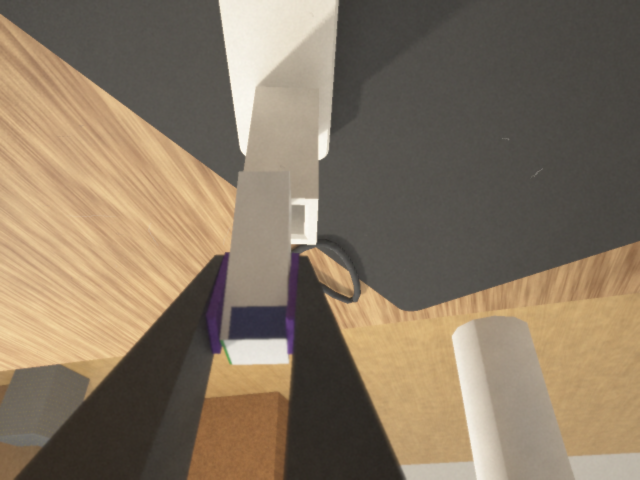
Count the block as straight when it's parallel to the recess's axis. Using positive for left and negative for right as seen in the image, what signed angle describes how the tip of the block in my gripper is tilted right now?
2°
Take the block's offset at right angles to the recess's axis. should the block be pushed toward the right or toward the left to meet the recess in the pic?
toward the right
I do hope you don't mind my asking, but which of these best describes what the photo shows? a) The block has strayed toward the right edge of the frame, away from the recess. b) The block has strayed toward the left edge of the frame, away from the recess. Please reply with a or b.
b
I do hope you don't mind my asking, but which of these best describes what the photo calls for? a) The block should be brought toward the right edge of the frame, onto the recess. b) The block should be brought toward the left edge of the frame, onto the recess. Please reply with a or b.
a
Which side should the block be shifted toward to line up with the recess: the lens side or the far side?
the far side
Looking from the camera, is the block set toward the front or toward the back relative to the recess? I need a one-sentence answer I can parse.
It is set toward the front.
